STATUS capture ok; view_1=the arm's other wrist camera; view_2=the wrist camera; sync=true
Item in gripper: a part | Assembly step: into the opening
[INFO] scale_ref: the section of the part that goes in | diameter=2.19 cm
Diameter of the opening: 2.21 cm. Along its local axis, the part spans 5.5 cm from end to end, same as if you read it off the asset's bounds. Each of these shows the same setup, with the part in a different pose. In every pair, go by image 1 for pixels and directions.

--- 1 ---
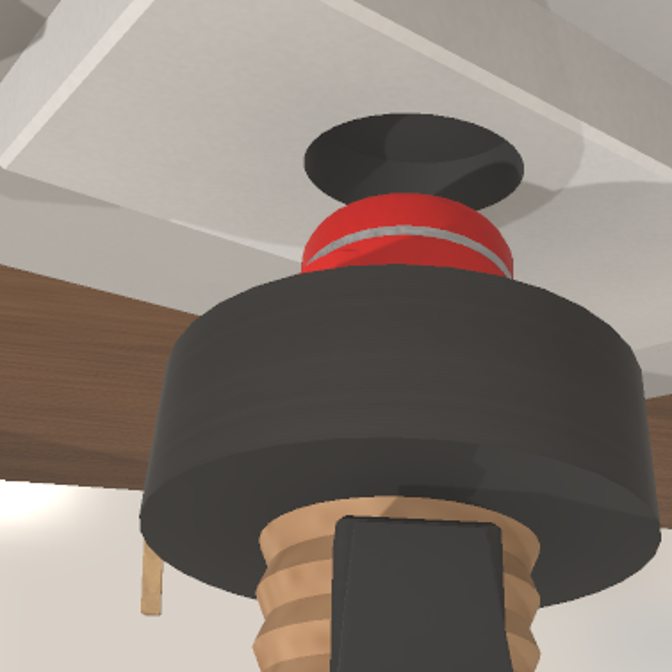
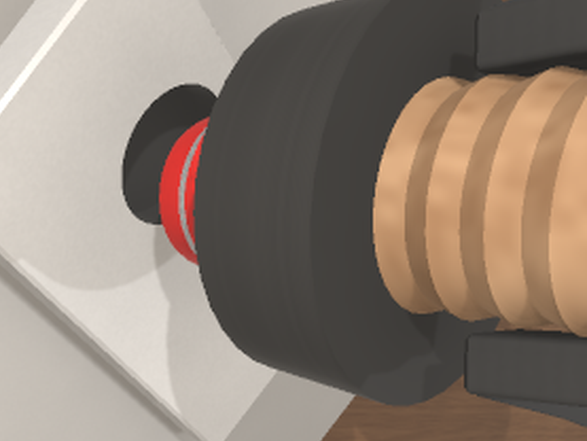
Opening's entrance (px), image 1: (413, 171)
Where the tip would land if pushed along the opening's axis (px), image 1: (410, 187)
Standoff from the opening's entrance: 7.7 mm

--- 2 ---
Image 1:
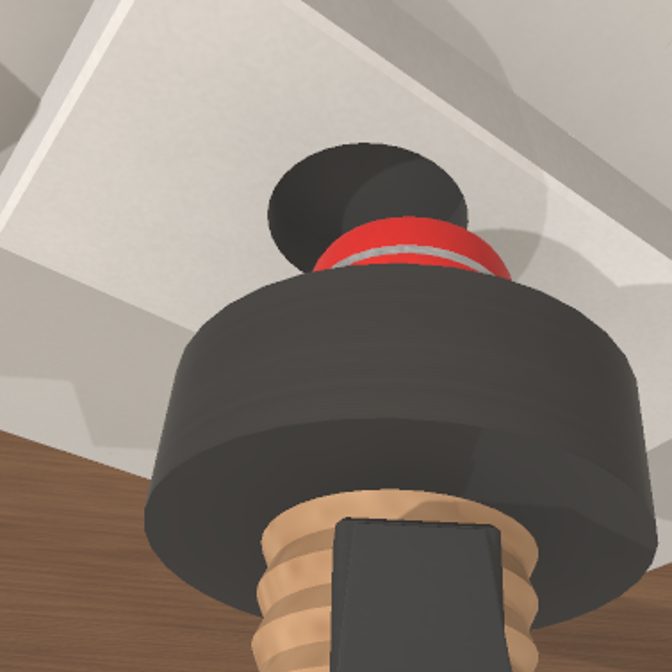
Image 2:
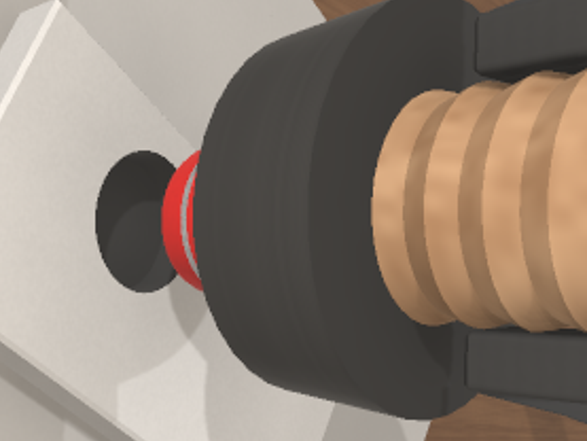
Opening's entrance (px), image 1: (368, 224)
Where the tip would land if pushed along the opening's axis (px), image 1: (411, 227)
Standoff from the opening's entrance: 8.1 mm

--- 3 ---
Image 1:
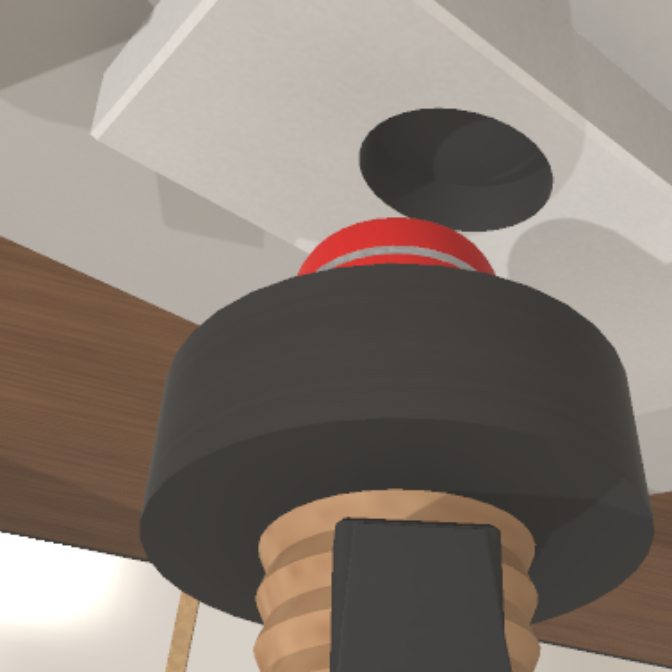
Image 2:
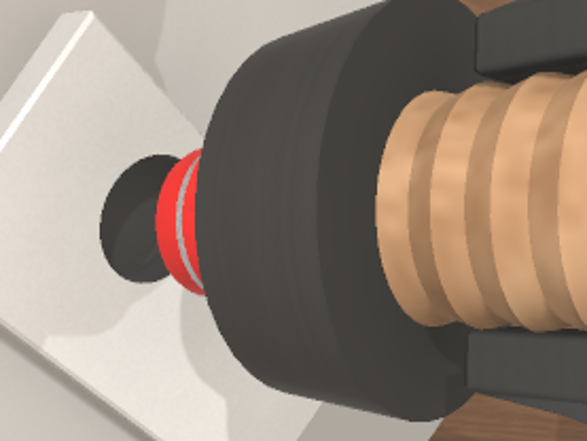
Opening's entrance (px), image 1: (455, 175)
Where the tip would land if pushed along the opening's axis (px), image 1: (419, 156)
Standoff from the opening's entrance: 15.7 mm
